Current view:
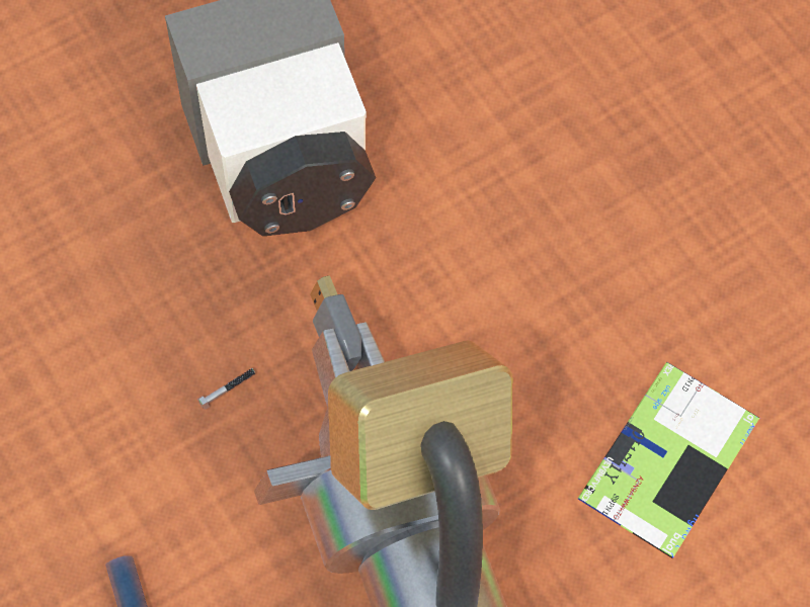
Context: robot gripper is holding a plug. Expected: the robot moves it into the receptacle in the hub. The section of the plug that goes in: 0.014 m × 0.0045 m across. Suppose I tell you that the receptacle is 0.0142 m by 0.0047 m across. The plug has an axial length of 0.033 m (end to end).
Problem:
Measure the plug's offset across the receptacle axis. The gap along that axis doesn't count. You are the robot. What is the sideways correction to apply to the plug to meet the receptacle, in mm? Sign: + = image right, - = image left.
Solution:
-0.7 mm
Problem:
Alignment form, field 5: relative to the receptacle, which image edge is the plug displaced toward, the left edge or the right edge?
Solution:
Right edge
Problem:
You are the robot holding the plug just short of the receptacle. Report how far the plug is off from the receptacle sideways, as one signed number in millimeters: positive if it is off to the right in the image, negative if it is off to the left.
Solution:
+0.7 mm
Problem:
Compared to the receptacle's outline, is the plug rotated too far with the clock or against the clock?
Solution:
with
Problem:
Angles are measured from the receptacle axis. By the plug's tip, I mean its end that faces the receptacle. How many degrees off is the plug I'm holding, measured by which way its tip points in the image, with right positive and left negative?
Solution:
-2°
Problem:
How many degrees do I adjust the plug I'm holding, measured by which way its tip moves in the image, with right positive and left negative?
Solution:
2°
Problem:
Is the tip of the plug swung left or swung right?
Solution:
It's swung left.
